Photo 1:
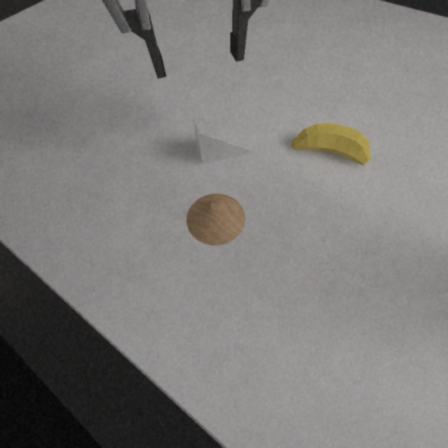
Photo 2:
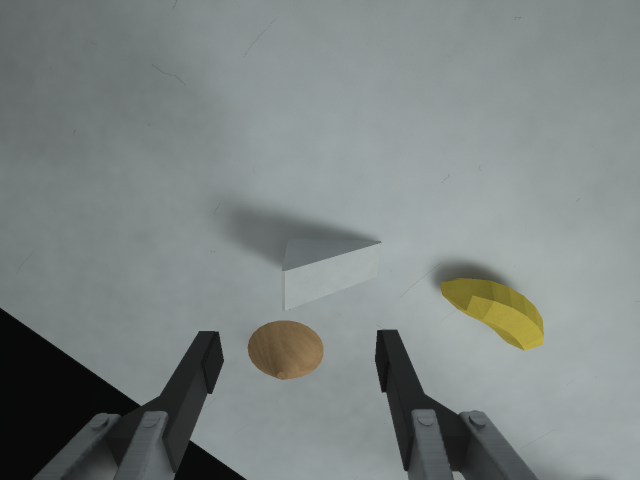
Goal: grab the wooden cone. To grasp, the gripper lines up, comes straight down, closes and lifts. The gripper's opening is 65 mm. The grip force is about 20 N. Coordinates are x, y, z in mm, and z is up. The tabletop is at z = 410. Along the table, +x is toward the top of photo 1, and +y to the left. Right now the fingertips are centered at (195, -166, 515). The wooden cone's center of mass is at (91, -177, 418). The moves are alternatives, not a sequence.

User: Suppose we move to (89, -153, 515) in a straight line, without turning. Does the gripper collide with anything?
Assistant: No

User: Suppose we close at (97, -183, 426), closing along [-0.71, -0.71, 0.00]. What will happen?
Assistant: It slips out of the fingers as they lift.
